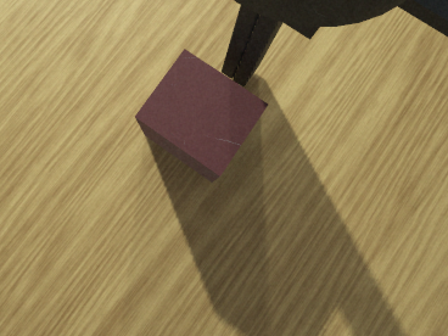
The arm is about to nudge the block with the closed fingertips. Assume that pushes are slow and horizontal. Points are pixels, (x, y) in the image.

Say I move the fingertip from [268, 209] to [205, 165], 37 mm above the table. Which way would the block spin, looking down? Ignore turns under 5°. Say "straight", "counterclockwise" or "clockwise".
clockwise
